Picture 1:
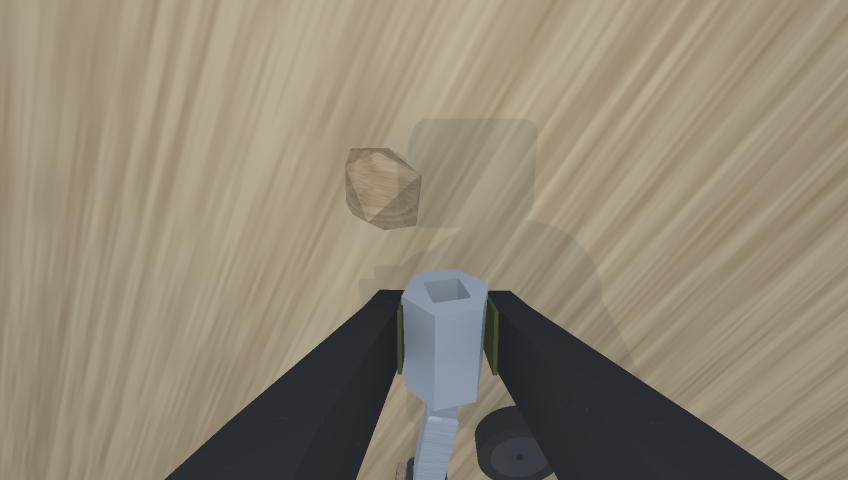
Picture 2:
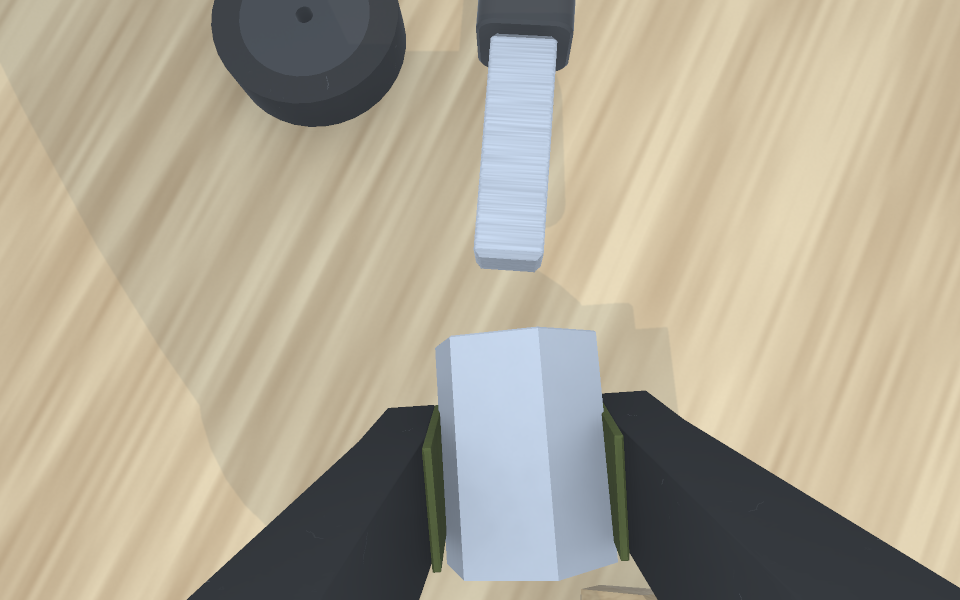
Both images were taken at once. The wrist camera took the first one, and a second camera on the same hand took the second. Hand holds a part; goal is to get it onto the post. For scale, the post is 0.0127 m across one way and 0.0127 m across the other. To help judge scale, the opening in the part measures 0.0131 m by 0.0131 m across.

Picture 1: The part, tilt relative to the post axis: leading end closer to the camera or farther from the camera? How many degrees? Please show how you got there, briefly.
Leading end at (443, 378)
30 mm back along its center line: (445, 313)
If it were straight, that would be at (458, 313)
The difference has a component of 2.1 px closer to the camera
At about 1.62 px/mm, that's 2.1 / 1.62 = 1.3 mm
Its back end leans asin(1.3 / 30) = 2° that way, so its leading end points farther from the camera
Final answer: 2° farther
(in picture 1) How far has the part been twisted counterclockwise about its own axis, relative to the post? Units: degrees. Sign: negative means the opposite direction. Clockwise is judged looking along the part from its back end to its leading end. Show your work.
Across its leading end, its midline runs from (407, 385) to (479, 371)
Matched to the post, that would run from (406, 378) to (481, 378)
So it's rolled about 15° counterclockwise
Final answer: 15
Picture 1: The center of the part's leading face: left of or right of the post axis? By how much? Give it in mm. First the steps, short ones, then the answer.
Leading end at (443, 378), post at (443, 406)
Gap along the axis ≈ 13.8 mm
Pushed straight on, it lands at (438, 404)
Its miss has a component of 5.0 px left
Scale that way ≈ 2.54 px/mm
Offset = 5.0 / 2.54 = 2.0 mm
Final answer: 2.0 mm left
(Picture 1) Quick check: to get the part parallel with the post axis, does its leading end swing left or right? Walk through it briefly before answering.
Leading end at (443, 378)
30 mm back along its center line: (445, 313)
If it were straight, that would be at (458, 313)
The difference has a component of 11.9 px left
At about 2.88 px/mm, that's 11.9 / 2.88 = 4.1 mm
Its back end leans asin(4.1 / 30) = 8° that way, so its leading end points right
Final answer: left
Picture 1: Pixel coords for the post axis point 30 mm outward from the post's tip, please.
(456, 346)
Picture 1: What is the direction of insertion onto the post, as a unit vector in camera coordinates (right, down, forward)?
[-0.14, 0.91, 0.39]
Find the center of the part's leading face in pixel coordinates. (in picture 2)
(512, 338)
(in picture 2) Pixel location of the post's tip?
(507, 264)
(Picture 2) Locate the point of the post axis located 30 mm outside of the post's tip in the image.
(496, 426)
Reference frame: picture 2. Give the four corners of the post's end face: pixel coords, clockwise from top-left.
(478, 256), (537, 260), (534, 272), (480, 268)
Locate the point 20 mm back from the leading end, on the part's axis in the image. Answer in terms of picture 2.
(520, 448)
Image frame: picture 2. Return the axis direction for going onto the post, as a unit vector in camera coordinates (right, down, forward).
[0.08, -0.98, 0.16]
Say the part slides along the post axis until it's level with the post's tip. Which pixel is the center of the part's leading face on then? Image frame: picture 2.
(517, 266)
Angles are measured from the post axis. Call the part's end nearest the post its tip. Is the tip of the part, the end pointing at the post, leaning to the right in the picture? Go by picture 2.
No
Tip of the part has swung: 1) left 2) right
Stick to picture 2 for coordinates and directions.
1
